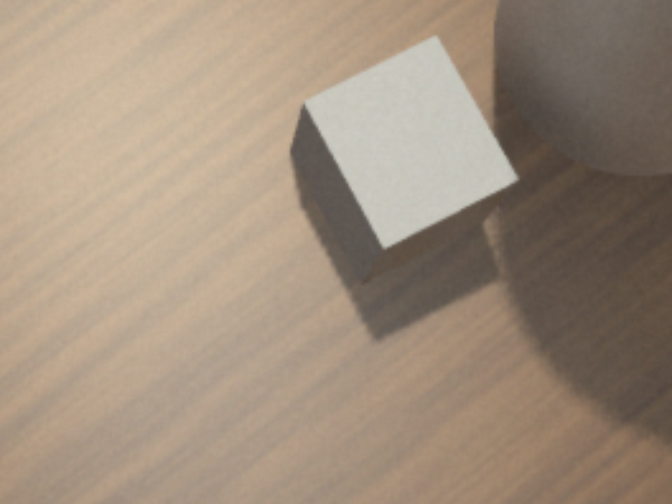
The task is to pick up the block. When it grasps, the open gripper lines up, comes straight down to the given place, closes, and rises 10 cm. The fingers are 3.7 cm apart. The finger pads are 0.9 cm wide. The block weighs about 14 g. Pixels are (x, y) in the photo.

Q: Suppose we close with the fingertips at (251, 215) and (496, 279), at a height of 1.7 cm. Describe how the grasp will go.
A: It slips out as the fingers close.
